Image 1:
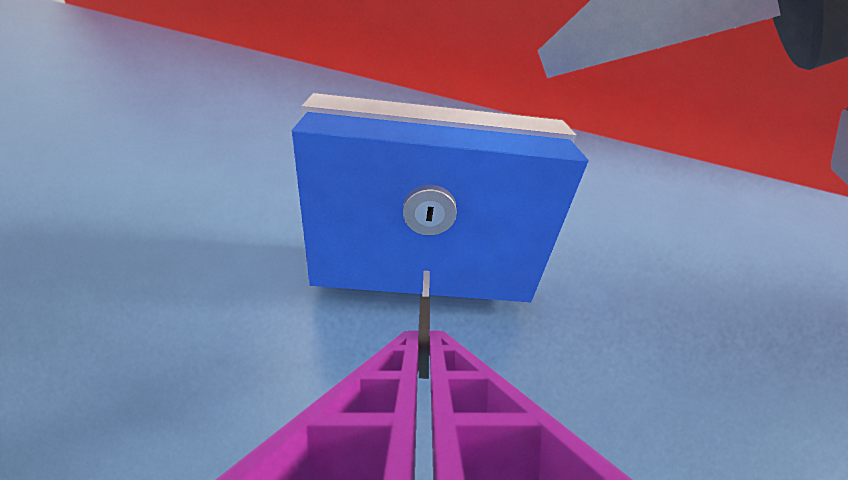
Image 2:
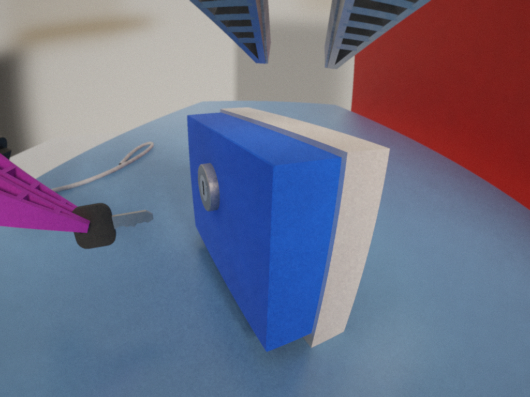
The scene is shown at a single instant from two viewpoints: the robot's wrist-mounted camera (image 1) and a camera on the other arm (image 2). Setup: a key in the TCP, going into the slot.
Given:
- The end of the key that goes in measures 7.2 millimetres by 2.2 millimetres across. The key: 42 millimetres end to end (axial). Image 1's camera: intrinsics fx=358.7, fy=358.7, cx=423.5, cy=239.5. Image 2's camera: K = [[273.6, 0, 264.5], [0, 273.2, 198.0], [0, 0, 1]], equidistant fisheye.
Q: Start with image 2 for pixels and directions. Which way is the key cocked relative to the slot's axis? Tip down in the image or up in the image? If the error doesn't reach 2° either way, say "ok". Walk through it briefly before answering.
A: Tip at (153, 216)
30 mm back along its center line: (95, 225)
If it were straight, that would be at (95, 227)
The difference has a component of 1.0 px up in the image
At about 2.05 px/mm, that's 1.0 / 2.05 = 0.5 mm
Its tail end leans asin(0.5 / 30) = 1° that way, so its tip points down in the image
So: ok
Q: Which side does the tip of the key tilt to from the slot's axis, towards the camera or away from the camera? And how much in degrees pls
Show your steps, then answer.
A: If it were straight, the key would be seen about 89° from end-on
It's seen about 91° from end-on
Its tail end leans 91 - 89 = 2° away from the camera, so its tip points towards the camera
So: 2° towards
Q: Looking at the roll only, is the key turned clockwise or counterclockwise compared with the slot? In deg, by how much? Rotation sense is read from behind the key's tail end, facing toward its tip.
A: 6° counterclockwise
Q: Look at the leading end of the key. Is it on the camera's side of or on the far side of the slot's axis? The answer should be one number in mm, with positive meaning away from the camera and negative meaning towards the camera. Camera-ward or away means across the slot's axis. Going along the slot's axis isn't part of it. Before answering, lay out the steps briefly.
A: Image 2: tip at (153, 216), slot at (203, 188)
Image 1: tip at (426, 272), slot at (429, 214)
Let g be the gap along the axis, d the offset away from image 2's camera, and s the offset downward in image 2
s ≈ 9.4 mm
In image 2 it looks 27.4 mm out along the axis: 0.98 g + 0.21 d - 0.01 s = 27.4
In image 1 it looks -1.8 mm across the axis (right is positive): -0.96 d + 0.29 s = -1.8
Solving: g = 27.0 mm, d = 4.7 mm
So: 4.7
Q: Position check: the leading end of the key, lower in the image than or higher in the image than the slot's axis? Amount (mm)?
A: 9.4 mm lower
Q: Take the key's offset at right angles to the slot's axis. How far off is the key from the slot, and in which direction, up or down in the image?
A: 9.4 mm down
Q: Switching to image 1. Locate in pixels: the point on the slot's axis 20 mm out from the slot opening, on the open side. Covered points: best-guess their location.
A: (430, 241)
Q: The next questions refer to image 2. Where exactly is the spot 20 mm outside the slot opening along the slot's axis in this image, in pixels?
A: (164, 194)
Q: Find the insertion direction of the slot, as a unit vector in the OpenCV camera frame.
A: [0.89, -0.17, 0.41]
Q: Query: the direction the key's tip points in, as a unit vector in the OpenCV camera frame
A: [0.91, -0.15, 0.39]
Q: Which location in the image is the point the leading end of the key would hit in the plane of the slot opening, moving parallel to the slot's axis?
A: (204, 206)
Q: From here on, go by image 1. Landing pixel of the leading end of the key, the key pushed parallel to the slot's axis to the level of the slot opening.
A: (426, 233)
